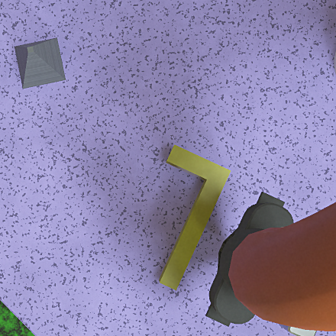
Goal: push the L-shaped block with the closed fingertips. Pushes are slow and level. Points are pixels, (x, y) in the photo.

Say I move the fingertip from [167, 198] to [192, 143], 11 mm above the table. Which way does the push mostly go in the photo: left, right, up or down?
up

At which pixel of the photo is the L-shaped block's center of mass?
[193, 210]

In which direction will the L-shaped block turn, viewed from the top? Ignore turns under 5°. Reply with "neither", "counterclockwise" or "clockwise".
clockwise
